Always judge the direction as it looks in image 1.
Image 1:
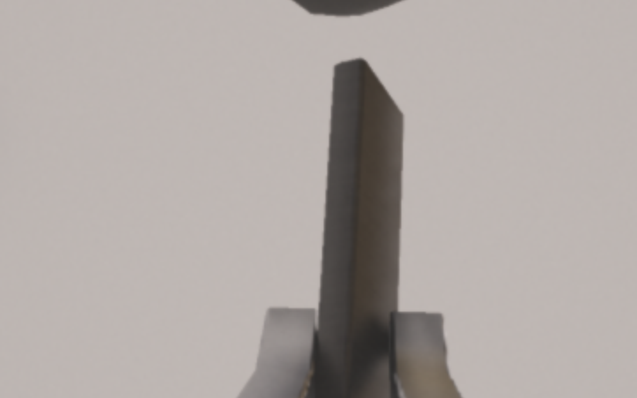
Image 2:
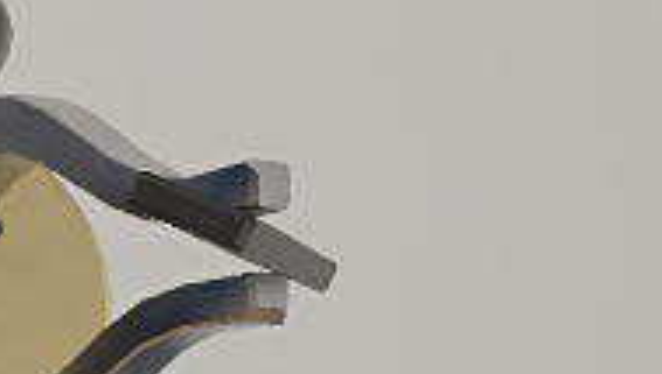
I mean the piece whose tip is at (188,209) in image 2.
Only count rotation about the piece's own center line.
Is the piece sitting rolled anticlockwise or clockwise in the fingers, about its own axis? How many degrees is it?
24° anticlockwise

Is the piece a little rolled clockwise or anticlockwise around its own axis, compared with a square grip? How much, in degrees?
24° anticlockwise
